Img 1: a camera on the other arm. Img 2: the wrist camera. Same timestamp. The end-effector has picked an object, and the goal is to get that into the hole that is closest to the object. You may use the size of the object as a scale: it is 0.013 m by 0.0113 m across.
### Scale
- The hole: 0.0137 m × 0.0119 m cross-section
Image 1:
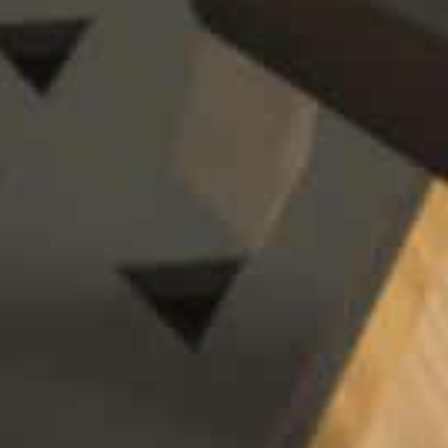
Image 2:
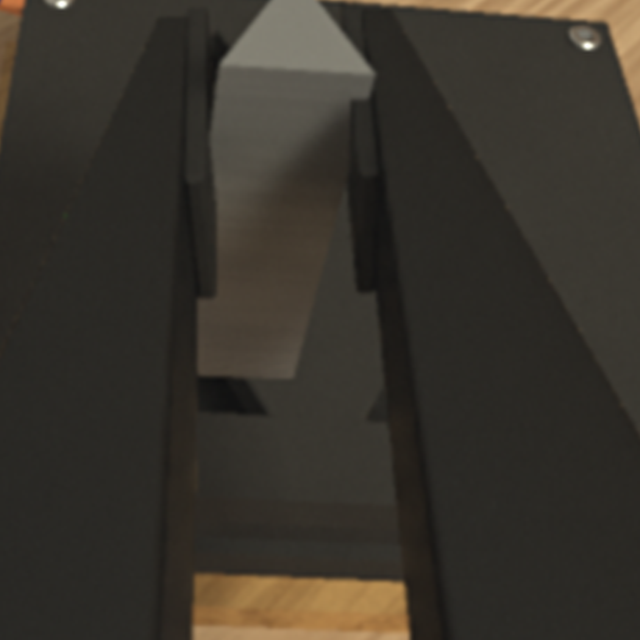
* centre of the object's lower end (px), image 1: [245, 195]
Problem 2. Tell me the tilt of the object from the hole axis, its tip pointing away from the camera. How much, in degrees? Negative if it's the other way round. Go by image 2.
6
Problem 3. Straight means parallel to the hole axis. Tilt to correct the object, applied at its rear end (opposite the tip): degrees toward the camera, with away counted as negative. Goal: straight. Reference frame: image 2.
-6°
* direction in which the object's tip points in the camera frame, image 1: [-0.08, 0.67, 0.74]
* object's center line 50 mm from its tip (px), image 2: [289, 68]
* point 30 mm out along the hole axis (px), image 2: [241, 232]
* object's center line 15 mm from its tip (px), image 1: [269, 97]
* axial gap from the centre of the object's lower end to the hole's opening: 16.3 mm
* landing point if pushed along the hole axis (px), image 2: [220, 421]
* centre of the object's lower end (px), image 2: [235, 345]
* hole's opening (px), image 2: [213, 382]
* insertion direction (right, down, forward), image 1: [0.00, 0.71, 0.70]
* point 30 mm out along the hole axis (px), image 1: [199, 88]
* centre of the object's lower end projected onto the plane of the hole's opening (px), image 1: [235, 301]
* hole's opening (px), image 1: [183, 290]
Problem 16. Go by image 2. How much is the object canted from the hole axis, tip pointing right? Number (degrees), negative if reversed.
0
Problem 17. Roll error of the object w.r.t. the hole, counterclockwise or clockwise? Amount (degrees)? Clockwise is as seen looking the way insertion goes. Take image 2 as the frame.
0°
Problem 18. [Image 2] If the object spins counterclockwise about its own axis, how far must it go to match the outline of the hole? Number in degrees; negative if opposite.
0
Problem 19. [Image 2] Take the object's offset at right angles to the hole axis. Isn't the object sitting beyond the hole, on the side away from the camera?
No
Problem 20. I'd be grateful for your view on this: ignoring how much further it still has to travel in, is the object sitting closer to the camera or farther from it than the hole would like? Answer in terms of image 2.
closer
